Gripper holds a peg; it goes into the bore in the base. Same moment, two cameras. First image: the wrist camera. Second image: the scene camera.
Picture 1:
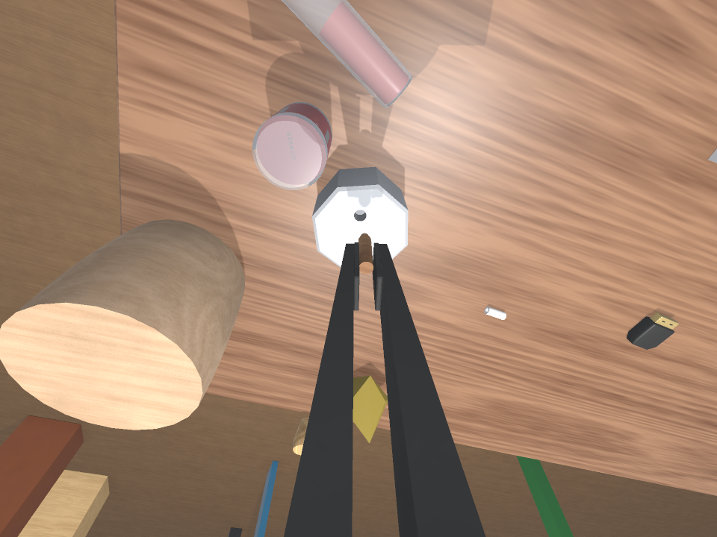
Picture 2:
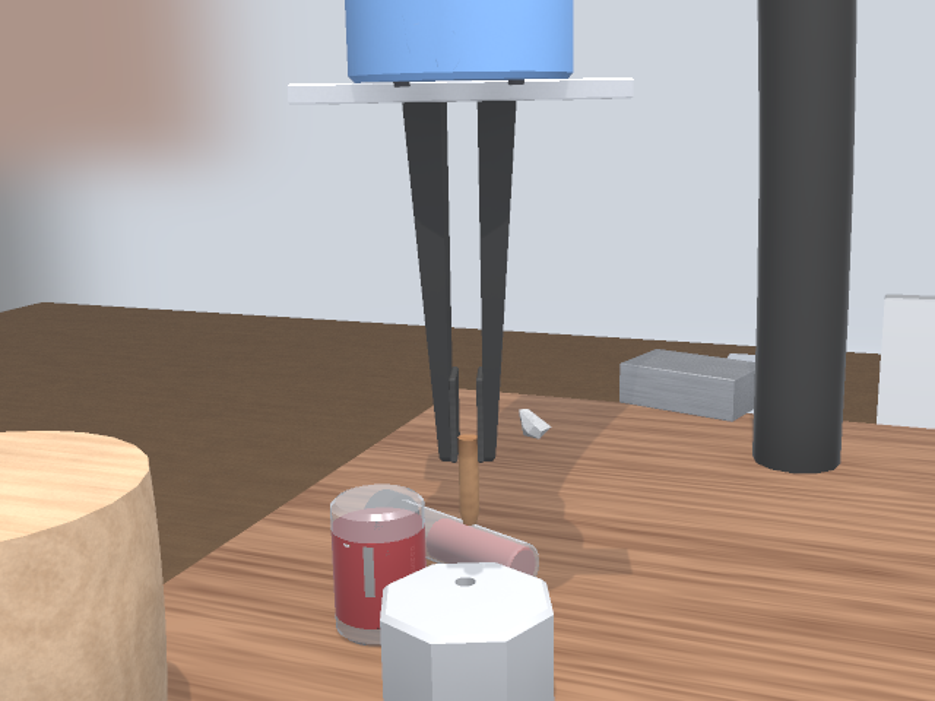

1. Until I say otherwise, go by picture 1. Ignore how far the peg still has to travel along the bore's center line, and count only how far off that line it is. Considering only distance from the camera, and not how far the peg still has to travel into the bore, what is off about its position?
It is too far from the camera

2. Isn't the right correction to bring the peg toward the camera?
Yes

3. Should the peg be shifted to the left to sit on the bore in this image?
Yes
